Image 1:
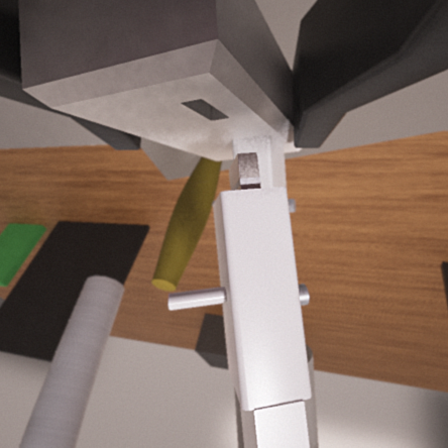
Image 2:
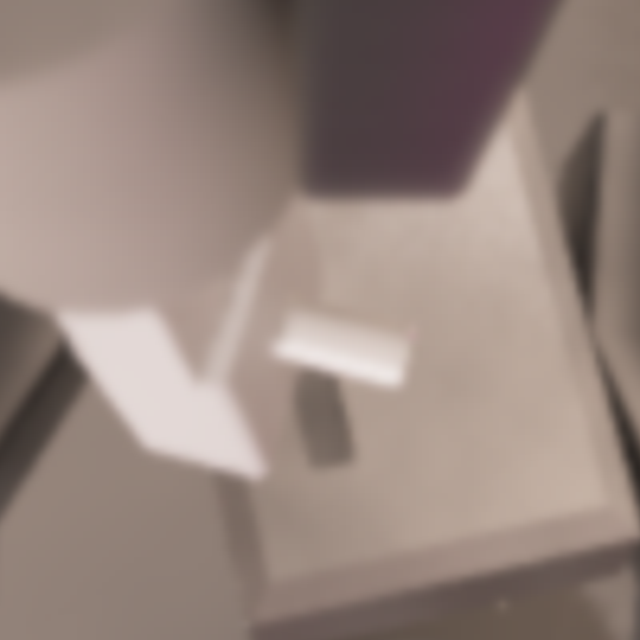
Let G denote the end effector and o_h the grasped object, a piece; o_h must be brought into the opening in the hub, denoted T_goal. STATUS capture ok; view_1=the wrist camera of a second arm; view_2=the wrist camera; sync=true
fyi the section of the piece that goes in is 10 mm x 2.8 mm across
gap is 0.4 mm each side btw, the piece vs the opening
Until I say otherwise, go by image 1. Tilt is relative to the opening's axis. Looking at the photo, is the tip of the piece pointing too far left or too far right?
It's pointing too far left.
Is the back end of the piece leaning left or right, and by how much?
Right, 2°
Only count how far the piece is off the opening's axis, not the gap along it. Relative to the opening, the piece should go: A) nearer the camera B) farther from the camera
B
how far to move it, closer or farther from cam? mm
farther, 2.0 mm
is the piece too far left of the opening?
no
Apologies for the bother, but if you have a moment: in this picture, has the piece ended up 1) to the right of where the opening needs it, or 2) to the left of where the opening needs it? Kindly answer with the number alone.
1
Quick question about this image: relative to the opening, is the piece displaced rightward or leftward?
It's displaced rightward.
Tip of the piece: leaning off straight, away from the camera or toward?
Away
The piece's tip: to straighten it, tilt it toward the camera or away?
Toward, by 5°.
